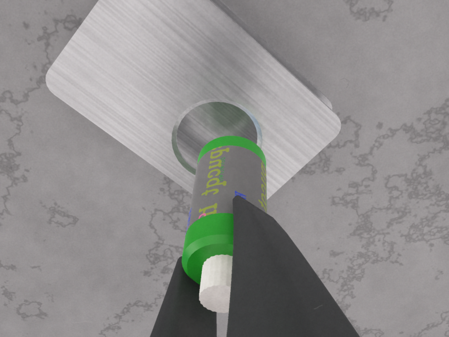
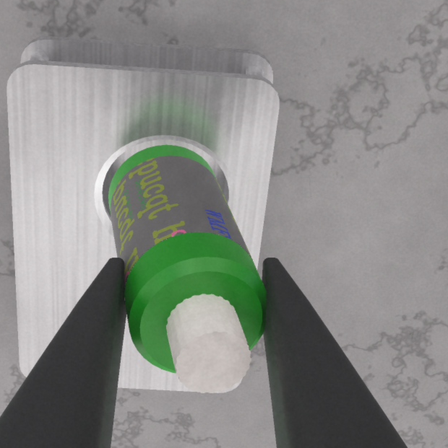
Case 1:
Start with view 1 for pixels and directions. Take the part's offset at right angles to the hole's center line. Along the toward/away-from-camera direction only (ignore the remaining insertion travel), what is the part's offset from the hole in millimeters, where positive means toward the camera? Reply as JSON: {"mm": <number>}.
{"mm": -4.6}
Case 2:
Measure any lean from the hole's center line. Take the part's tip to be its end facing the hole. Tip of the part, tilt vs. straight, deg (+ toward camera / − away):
10°
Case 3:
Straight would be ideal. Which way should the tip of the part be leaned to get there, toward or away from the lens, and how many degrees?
Away from the lens, 10°
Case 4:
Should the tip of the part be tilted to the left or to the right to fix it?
The tip should be tilted to the left.
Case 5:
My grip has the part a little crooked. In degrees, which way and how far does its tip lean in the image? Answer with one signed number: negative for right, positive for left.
-4°
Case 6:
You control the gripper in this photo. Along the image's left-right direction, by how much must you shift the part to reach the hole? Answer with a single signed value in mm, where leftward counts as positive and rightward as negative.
+6.5 mm
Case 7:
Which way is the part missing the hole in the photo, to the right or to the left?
It's missing it to the right.
